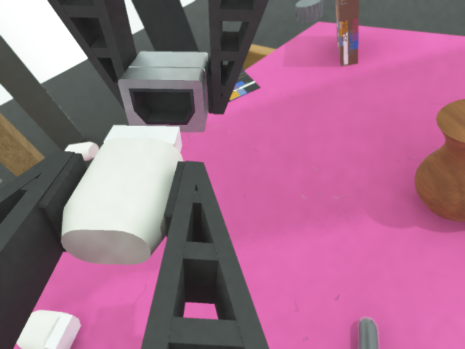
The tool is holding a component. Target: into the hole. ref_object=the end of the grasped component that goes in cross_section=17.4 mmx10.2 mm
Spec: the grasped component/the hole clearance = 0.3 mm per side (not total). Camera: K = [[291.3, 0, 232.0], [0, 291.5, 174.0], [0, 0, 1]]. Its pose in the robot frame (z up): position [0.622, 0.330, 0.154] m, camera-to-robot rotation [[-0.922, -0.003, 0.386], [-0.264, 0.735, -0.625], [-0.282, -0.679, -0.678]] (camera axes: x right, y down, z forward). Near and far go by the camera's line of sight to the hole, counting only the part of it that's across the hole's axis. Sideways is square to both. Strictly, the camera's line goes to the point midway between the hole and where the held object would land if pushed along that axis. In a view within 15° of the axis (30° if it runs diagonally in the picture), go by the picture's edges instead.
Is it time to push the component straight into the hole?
Yes. It's lined up and straight, so guide it straight in.

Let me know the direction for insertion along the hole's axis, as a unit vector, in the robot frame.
[0.27, -0.96, -0.06]

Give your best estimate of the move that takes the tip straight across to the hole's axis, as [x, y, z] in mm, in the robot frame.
[0.0, 0.0, 0.0]
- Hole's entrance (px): (163, 107)
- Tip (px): (150, 141)
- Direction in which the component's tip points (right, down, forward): [0.03, -0.66, 0.75]
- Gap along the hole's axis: 18.8 mm
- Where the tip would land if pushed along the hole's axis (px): (163, 107)
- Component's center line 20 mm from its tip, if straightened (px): (129, 193)
